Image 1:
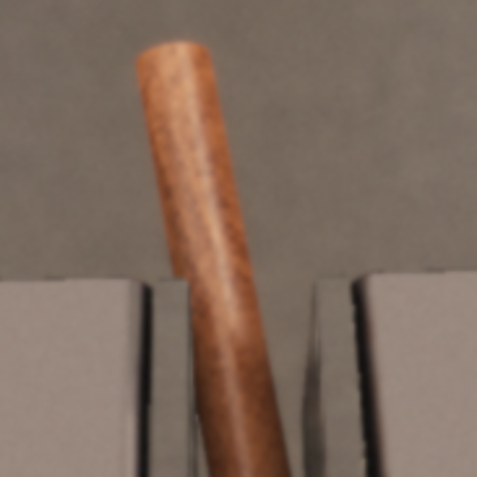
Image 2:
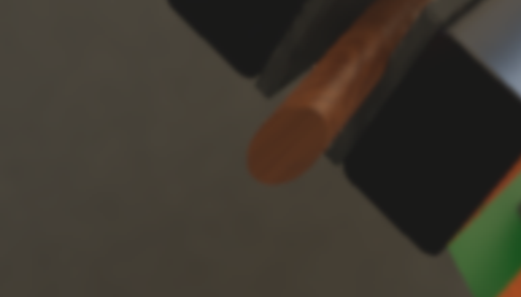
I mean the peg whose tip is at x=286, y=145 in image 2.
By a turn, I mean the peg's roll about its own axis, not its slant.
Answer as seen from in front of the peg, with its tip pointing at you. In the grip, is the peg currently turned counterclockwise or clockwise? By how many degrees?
7° clockwise
